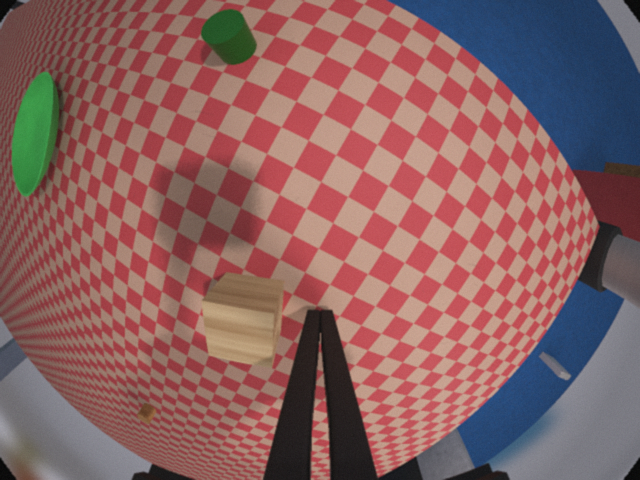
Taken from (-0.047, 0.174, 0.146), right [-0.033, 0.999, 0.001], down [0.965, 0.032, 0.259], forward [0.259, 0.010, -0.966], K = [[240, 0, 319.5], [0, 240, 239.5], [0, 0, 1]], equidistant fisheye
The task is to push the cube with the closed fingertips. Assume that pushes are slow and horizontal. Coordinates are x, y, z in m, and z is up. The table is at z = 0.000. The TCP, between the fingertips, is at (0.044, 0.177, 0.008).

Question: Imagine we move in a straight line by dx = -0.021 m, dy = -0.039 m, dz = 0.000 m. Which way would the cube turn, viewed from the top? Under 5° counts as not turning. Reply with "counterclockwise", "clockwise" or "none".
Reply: counterclockwise

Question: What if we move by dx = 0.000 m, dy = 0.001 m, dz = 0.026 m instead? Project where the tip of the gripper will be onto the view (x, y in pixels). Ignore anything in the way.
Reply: (322, 341)

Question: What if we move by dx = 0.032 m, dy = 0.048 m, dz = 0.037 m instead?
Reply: (393, 387)

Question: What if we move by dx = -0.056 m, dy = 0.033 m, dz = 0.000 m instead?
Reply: (377, 238)

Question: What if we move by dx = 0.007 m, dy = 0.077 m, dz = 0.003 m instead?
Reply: (425, 325)
